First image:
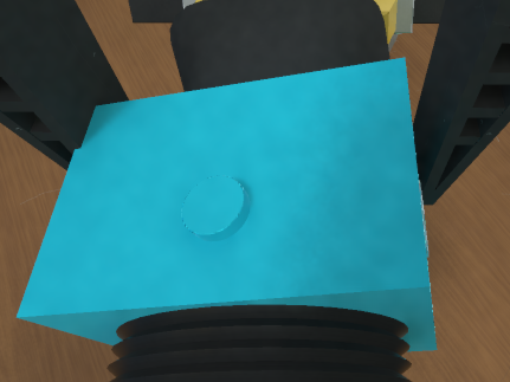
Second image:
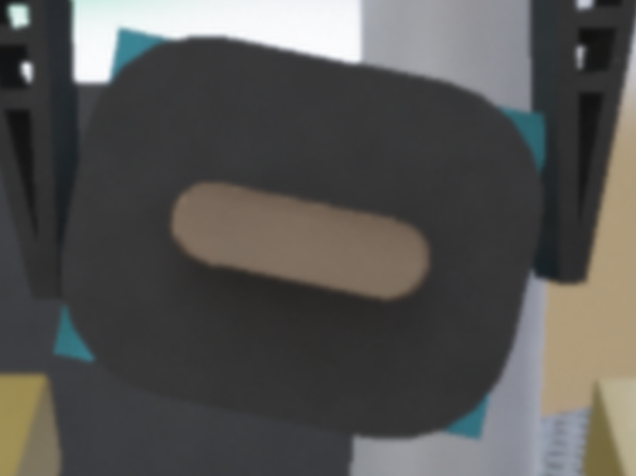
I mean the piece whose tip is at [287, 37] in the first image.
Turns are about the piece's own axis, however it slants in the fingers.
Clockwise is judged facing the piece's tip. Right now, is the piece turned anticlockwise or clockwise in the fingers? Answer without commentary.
clockwise
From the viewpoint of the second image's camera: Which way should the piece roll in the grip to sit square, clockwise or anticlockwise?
anticlockwise
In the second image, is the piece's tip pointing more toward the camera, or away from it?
toward
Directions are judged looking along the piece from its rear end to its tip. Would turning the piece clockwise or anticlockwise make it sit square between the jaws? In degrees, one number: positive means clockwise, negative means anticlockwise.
13
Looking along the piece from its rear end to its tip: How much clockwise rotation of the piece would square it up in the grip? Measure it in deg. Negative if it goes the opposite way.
13
